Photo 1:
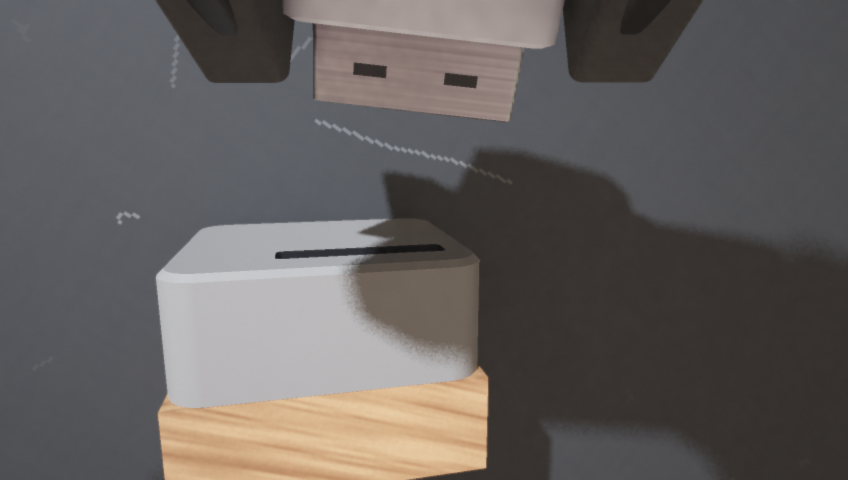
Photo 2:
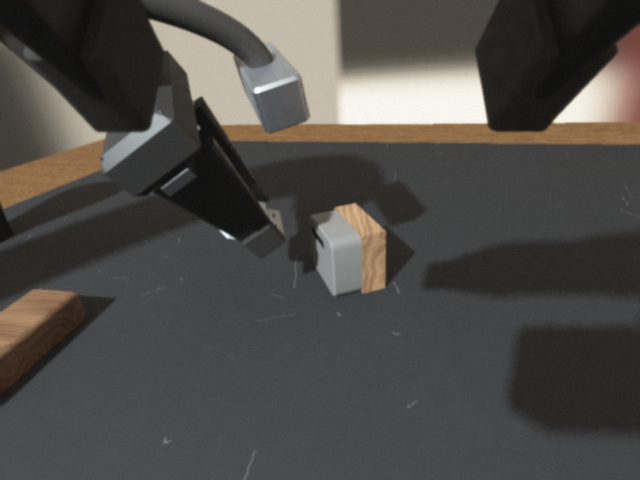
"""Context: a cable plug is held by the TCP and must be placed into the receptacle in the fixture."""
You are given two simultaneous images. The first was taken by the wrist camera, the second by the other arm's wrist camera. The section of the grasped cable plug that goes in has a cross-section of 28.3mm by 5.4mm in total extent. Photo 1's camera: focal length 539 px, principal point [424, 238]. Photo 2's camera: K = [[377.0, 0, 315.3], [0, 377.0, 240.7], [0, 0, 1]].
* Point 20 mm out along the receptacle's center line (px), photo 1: [359, 132]
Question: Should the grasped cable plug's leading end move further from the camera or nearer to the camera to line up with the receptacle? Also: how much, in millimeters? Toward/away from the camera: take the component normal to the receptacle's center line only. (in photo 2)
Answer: Nearer, 0.8 mm
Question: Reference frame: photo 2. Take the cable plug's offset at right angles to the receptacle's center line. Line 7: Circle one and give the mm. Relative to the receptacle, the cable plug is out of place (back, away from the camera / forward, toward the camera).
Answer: Back, away from the camera, 0.8 mm
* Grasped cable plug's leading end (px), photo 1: [412, 106]
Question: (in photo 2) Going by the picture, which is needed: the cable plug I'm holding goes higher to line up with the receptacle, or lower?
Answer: lower
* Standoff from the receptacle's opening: 23.8 mm
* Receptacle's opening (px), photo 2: [317, 236]
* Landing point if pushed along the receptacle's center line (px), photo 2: [313, 218]
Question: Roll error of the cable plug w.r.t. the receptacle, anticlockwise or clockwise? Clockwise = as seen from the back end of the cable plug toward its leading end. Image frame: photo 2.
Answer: Clockwise
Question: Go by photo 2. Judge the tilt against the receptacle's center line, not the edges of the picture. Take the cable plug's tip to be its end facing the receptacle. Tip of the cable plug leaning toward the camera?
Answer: No
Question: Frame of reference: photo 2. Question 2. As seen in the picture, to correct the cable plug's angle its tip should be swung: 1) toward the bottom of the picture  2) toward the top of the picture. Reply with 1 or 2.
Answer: 2
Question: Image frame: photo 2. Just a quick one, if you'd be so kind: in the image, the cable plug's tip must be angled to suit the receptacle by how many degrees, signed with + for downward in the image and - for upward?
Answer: -20°
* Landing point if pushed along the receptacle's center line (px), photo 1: [413, 264]
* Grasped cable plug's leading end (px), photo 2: [280, 225]
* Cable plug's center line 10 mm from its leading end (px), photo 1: [419, 35]
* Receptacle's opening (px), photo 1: [361, 251]
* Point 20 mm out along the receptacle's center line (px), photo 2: [290, 242]
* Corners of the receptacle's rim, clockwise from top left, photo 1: [275, 251], [438, 243], [447, 250], [274, 259]
